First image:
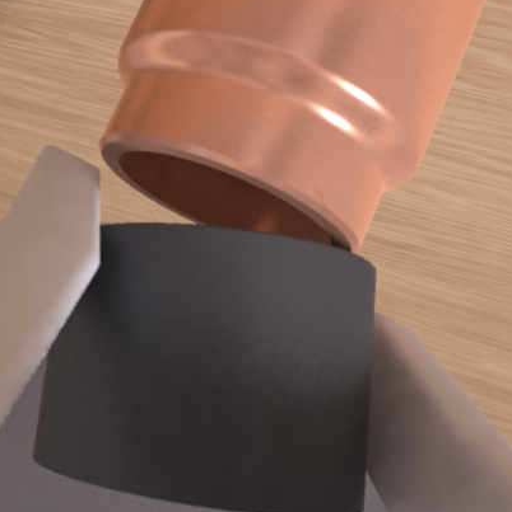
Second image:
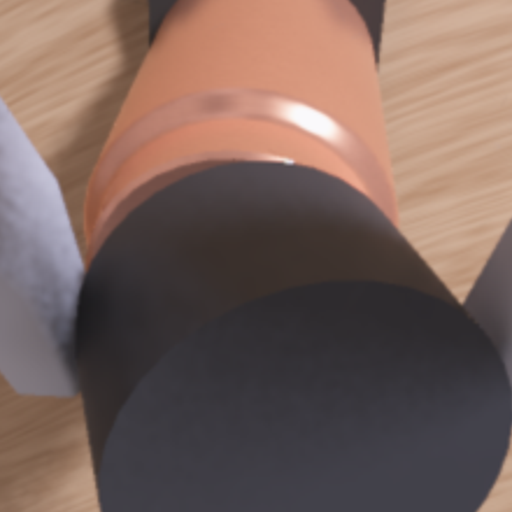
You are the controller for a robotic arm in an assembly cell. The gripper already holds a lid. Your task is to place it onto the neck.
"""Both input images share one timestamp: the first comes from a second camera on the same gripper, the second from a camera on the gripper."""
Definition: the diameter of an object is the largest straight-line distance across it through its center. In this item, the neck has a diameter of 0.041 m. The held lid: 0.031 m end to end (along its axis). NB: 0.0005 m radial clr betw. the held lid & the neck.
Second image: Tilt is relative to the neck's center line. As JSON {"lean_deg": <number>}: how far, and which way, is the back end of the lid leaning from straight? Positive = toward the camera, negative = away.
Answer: {"lean_deg": 7.6}

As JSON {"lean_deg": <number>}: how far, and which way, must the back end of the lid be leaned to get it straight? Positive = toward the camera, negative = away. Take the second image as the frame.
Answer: {"lean_deg": -7.6}
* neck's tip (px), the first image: (220, 205)
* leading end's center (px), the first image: (214, 258)
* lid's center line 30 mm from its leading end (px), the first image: (193, 468)
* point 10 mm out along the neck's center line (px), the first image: (193, 265)
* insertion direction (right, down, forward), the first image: [0.42, -0.90, 0.14]
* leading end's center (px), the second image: (247, 321)
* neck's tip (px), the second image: (232, 287)
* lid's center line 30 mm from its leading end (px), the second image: (313, 466)
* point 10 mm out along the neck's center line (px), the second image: (227, 331)
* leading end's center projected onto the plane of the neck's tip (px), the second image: (250, 288)
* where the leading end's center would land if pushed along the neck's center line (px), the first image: (234, 212)

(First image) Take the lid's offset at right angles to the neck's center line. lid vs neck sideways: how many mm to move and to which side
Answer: 2 mm, left
